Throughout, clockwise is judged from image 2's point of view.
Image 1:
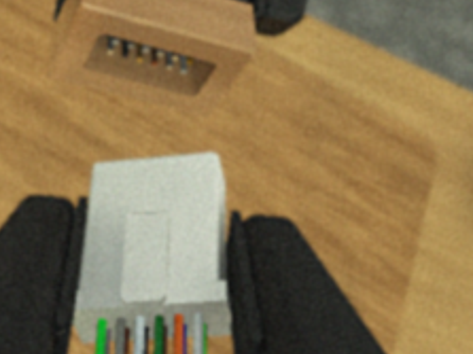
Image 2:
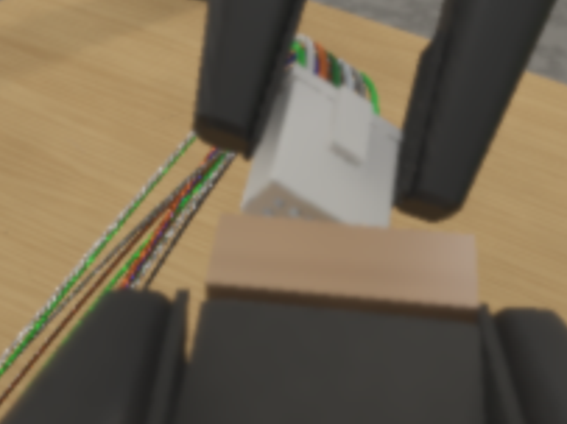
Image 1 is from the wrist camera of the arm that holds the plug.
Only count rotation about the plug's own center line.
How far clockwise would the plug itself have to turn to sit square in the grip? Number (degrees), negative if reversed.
-17

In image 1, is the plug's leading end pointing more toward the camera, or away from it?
Away

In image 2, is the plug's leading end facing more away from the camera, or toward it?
Toward
